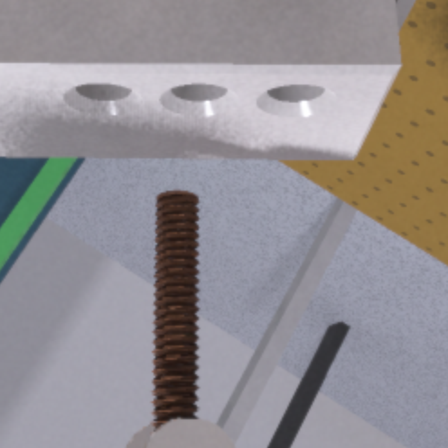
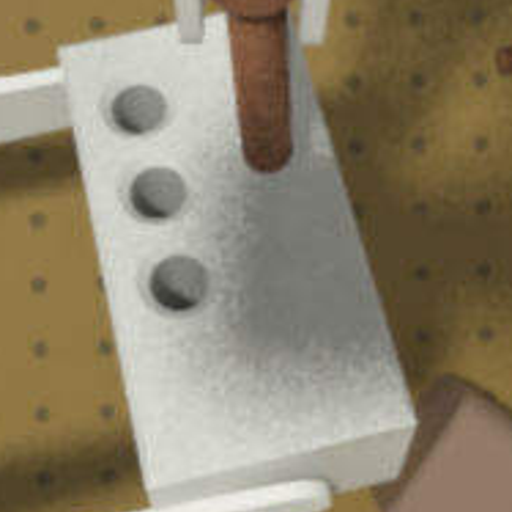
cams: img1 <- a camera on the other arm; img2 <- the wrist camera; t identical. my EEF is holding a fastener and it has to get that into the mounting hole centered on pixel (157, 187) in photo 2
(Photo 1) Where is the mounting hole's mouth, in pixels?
(199, 100)
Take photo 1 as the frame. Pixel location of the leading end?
(177, 196)
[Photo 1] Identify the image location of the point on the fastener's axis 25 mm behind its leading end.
(175, 391)
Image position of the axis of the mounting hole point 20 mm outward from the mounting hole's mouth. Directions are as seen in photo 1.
(198, 259)
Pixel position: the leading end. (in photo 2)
(267, 152)
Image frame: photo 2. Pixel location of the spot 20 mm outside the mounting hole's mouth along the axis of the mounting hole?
(143, 107)
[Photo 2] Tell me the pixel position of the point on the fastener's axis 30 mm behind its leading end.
(256, 9)
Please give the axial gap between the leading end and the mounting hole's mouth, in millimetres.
8.4 mm
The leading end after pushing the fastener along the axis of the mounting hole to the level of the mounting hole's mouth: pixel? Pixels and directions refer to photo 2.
(267, 184)
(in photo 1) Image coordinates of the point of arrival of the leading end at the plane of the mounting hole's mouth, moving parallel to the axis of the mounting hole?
(178, 138)
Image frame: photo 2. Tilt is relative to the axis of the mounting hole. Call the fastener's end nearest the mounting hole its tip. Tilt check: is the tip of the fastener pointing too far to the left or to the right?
right
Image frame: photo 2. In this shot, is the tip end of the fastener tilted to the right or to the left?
It's tilted to the right.
